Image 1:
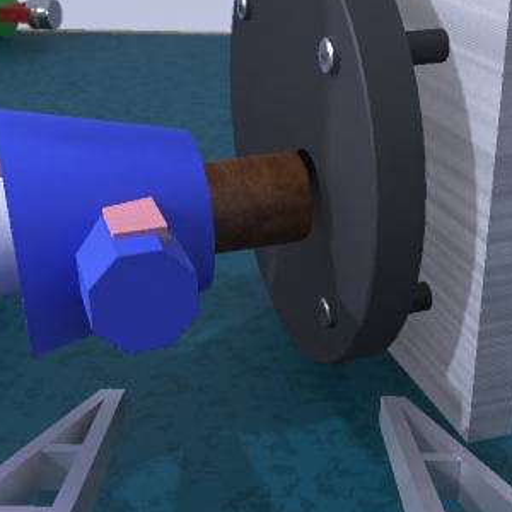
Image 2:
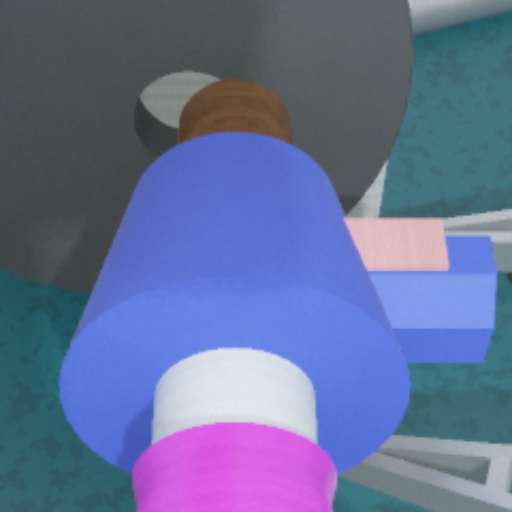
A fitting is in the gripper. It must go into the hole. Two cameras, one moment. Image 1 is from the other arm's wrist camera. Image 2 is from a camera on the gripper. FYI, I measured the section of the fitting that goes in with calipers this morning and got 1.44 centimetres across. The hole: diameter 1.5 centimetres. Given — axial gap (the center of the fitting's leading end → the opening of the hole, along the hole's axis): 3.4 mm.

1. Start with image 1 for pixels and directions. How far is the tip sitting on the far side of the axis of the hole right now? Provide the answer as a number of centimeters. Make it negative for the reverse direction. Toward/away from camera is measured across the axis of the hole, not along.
-0.62

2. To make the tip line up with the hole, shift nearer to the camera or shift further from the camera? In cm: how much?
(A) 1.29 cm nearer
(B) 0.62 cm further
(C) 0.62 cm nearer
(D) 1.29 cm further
B

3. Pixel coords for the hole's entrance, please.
(306, 193)

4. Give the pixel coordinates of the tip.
(298, 196)

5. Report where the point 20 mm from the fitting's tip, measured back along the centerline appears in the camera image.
(176, 212)

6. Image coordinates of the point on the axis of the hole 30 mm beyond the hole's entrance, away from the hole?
(128, 217)

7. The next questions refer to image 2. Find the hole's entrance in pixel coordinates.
(190, 121)

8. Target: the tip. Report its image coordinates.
(234, 125)

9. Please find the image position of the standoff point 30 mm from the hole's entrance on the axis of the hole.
(184, 288)

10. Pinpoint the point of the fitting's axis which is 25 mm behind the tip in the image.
(234, 266)

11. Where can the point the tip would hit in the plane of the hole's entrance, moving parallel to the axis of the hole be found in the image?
(234, 108)

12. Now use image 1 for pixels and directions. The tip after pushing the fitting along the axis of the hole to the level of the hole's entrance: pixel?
(318, 193)
